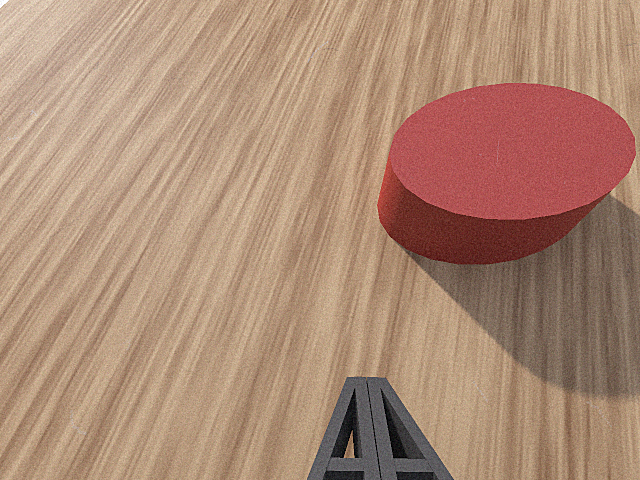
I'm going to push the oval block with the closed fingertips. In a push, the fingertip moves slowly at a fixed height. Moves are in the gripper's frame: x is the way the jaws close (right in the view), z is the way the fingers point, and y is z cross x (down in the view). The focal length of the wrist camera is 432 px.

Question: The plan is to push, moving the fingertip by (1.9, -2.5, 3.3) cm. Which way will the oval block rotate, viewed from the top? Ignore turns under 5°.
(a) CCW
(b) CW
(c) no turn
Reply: b
